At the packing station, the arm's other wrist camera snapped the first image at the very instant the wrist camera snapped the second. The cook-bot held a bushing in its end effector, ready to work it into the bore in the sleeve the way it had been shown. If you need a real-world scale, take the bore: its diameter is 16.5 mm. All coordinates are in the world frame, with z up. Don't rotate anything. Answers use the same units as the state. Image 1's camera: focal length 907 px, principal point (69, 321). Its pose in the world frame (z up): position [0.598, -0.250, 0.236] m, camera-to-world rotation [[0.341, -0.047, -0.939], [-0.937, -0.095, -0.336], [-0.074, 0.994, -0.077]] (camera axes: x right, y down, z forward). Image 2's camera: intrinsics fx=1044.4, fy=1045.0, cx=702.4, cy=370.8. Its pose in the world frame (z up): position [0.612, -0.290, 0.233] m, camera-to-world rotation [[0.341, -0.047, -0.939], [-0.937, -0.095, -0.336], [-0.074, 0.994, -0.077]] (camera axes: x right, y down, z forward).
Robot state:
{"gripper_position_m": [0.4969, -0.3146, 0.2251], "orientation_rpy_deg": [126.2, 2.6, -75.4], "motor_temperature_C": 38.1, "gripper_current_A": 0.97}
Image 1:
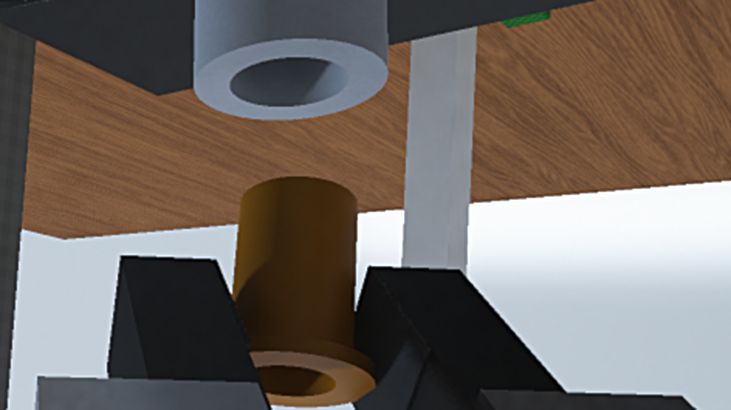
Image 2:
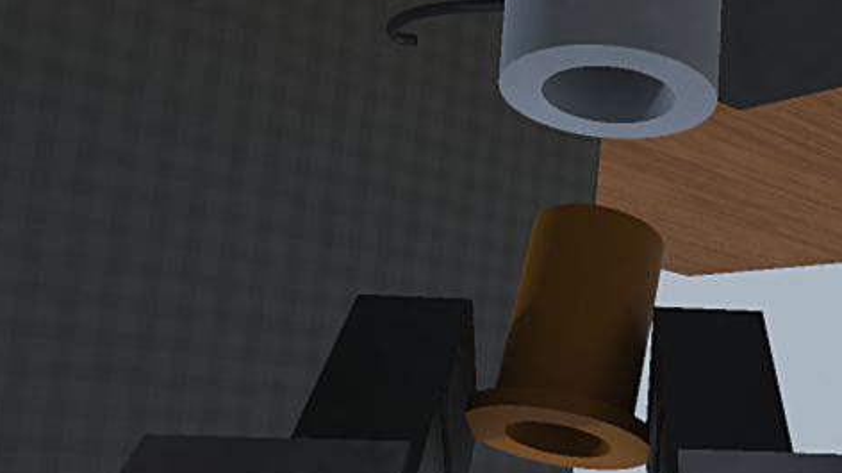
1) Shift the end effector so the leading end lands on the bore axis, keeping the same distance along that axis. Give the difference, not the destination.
[-0.0040, -0.0011, 0.0004]
